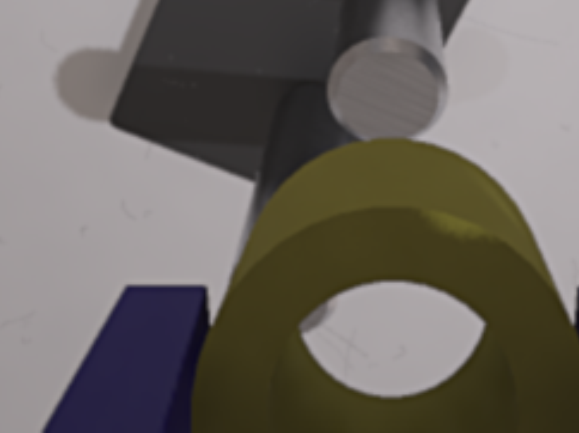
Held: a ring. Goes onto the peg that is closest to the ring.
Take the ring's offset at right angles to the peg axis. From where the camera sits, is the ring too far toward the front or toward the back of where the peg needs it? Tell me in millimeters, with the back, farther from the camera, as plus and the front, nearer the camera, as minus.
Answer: -1.1 mm

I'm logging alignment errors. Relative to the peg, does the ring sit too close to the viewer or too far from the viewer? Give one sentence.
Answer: It sits too close to the viewer.

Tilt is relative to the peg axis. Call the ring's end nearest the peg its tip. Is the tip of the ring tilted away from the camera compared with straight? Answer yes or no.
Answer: yes

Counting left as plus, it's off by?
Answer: -0.7 mm

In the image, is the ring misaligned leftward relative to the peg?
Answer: No

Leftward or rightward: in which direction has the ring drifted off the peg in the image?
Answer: Rightward
